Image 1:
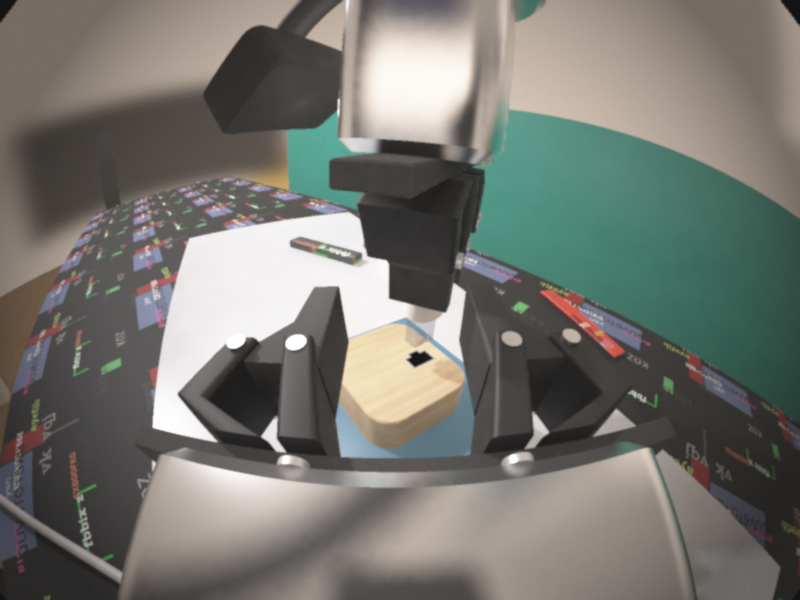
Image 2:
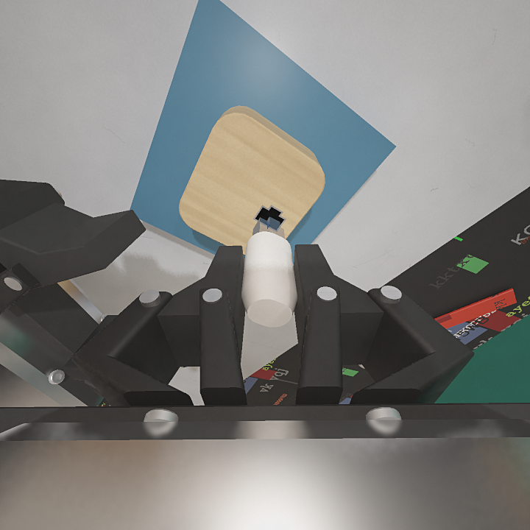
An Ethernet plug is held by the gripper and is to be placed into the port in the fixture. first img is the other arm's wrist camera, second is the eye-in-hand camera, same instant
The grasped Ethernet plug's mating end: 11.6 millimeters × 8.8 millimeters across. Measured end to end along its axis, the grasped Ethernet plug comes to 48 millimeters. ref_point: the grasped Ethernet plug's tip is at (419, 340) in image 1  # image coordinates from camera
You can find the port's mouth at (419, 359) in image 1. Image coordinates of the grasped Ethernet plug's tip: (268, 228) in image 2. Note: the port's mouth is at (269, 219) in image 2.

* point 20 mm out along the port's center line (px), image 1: (424, 325)
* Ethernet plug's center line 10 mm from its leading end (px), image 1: (421, 322)
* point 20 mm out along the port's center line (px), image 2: (270, 242)
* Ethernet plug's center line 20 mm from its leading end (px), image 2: (268, 256)
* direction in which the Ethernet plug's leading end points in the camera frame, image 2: [0.00, -0.62, 0.79]
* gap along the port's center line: 12 mm
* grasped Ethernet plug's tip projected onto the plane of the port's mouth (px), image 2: (268, 216)
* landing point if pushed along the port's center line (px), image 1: (416, 359)

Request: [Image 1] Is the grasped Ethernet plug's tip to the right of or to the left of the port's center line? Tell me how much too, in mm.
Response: 2 mm left

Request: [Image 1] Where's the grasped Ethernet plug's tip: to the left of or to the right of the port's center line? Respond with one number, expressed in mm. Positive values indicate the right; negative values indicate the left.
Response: -2

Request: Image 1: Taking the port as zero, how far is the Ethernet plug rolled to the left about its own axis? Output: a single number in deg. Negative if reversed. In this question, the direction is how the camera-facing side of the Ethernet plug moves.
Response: -3

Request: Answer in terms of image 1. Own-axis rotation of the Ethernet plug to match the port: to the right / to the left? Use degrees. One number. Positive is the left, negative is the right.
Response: 3
